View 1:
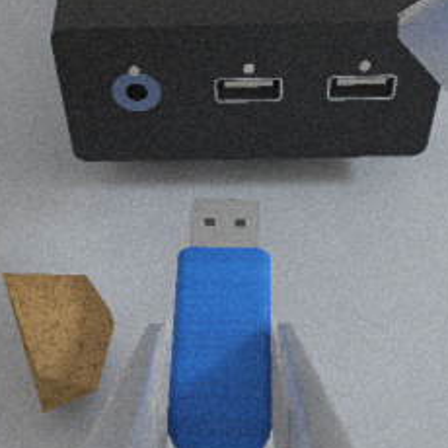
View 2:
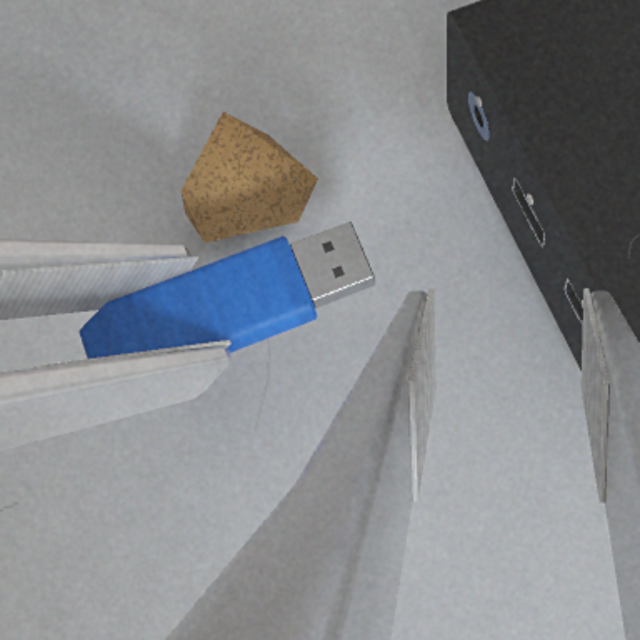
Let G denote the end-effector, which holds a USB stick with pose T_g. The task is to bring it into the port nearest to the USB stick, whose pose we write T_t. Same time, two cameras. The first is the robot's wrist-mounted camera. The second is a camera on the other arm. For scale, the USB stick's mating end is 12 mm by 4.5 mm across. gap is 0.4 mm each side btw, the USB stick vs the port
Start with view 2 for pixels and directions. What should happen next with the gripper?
Swing the USB stick's rear end 2.3 degrees toward the viewer, pivoting on its leading end. Move the USB stick 0.4 cm toward the bottom of the picture and 0.2 cm toward the viewer. Then guide it straight in.
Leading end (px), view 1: (225, 206)
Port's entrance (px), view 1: (248, 89)
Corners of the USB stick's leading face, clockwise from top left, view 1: (192, 197), (259, 198), (258, 214), (193, 213)
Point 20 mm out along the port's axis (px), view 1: (250, 161)
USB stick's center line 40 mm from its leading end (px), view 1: (220, 398)
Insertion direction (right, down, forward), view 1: [0.02, -0.83, 0.56]
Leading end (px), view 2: (363, 252)
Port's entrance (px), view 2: (528, 212)
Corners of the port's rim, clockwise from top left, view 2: (515, 177), (544, 234), (542, 246), (513, 191)
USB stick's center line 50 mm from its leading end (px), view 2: (99, 354)
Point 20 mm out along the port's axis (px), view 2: (430, 251)
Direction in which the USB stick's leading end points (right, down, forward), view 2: [0.92, -0.37, 0.13]
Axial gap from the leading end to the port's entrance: 3.1 cm
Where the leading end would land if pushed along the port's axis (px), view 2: (518, 192)
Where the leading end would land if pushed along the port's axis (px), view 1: (225, 90)
